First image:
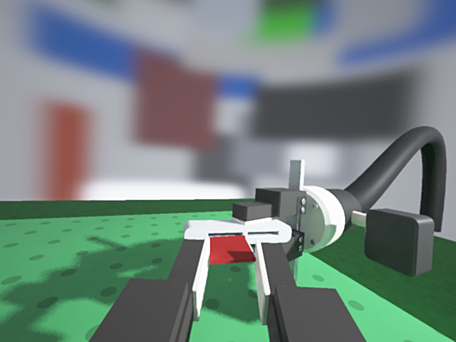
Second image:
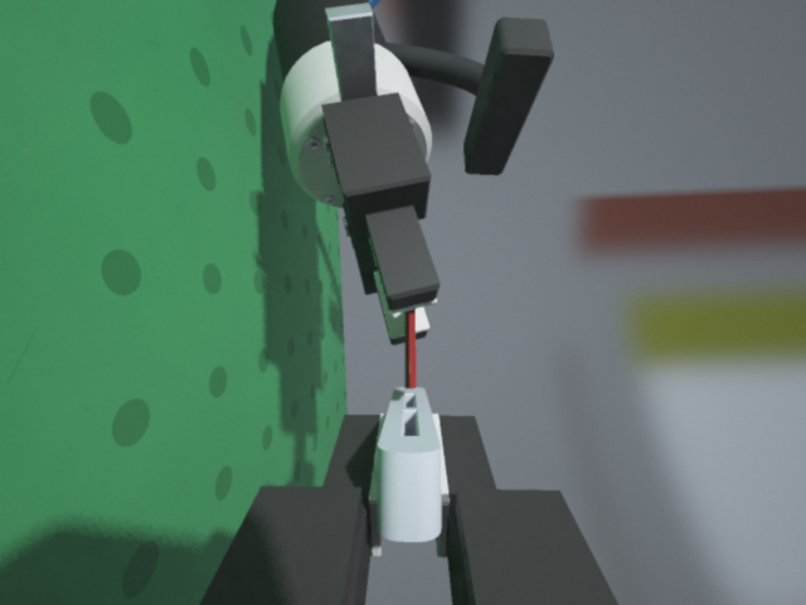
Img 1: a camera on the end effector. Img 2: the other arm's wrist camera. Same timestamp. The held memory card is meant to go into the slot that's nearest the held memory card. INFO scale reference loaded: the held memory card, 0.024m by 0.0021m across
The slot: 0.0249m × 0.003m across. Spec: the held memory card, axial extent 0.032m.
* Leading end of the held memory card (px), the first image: (227, 237)
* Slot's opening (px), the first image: (225, 235)
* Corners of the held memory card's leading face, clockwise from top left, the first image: (209, 236), (244, 235), (244, 238), (209, 239)
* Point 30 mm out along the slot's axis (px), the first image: (239, 255)
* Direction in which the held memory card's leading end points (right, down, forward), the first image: [-0.10, -0.02, 0.99]
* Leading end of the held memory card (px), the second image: (410, 388)
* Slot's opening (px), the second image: (410, 399)
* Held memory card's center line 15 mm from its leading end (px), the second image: (409, 346)
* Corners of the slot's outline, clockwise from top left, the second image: (406, 393), (413, 393), (414, 407), (405, 407)
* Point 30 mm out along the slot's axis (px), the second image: (410, 314)
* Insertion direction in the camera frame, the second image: [-0.01, 0.99, -0.10]
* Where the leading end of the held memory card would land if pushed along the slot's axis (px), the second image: (410, 399)
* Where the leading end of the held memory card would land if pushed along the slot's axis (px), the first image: (225, 235)
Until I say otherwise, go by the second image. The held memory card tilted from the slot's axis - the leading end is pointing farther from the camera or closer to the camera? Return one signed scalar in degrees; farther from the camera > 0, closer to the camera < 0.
-10
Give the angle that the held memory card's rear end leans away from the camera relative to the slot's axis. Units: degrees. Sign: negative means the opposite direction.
10
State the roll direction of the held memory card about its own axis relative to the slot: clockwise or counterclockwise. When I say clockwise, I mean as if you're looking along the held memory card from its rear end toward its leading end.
Counterclockwise
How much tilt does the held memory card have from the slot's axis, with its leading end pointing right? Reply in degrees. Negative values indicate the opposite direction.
1
